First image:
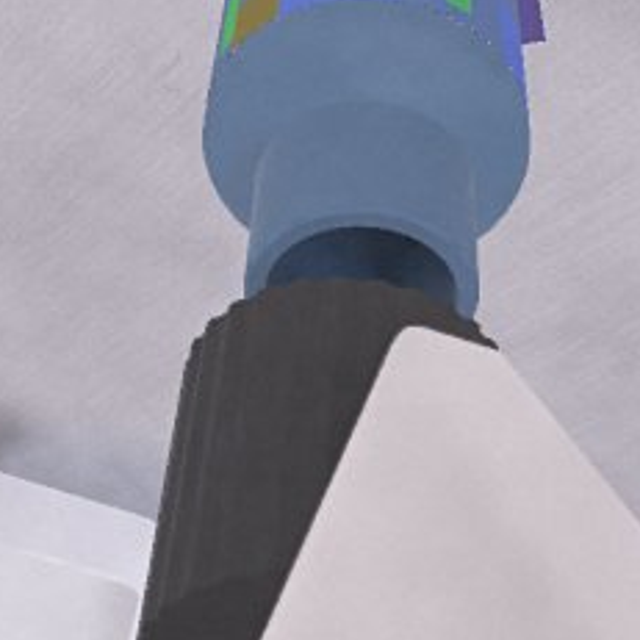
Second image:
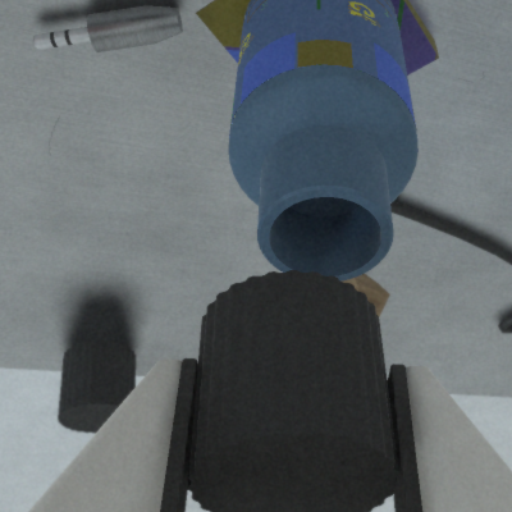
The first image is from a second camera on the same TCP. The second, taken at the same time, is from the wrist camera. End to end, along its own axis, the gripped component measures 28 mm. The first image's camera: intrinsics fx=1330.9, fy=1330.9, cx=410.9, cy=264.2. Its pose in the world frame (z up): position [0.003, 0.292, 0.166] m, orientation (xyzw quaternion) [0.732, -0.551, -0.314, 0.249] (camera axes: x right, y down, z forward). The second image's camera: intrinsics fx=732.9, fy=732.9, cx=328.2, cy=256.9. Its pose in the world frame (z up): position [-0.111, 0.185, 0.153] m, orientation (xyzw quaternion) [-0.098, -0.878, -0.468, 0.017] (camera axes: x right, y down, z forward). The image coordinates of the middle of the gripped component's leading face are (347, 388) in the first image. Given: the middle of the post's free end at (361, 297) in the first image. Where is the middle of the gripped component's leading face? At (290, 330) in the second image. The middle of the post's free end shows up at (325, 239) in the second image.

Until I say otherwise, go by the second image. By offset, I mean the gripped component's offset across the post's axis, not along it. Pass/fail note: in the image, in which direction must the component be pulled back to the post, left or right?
Right
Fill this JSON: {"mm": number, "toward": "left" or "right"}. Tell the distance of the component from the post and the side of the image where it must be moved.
{"mm": 6.1, "toward": "right"}
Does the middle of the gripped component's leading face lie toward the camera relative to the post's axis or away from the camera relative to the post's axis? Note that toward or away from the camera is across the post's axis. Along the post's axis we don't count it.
away
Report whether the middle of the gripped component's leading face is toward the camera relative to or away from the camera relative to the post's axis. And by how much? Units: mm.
away, 3.2 mm
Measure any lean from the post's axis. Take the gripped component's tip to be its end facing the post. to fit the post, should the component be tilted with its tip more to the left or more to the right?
right
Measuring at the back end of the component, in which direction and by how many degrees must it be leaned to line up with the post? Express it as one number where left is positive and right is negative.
+2.0°
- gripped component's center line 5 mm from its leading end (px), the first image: (344, 432)
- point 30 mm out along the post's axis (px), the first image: (352, 538)
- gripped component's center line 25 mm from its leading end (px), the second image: (294, 468)
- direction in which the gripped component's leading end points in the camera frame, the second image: [-0.05, -0.73, 0.69]
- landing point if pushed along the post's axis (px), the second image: (292, 251)
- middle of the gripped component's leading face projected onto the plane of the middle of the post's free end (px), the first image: (353, 250)
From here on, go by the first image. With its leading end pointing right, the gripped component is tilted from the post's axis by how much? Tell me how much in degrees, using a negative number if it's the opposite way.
+1.0
